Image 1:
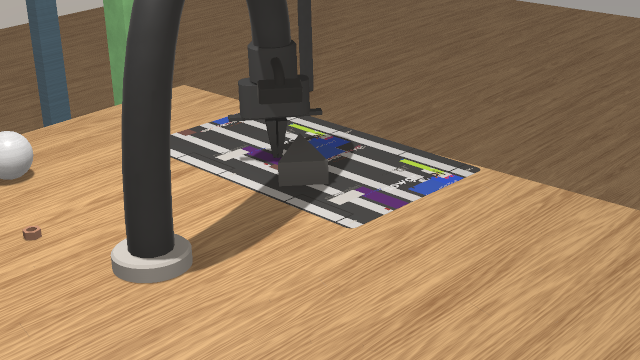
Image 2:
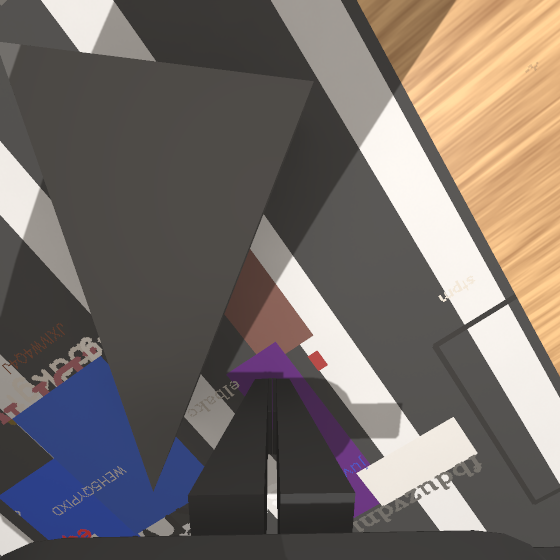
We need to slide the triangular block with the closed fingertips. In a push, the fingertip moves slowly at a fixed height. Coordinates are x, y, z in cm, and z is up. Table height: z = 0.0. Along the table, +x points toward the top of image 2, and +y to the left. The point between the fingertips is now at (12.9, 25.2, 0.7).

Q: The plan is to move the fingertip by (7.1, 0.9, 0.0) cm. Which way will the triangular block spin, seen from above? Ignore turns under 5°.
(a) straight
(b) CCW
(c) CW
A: b
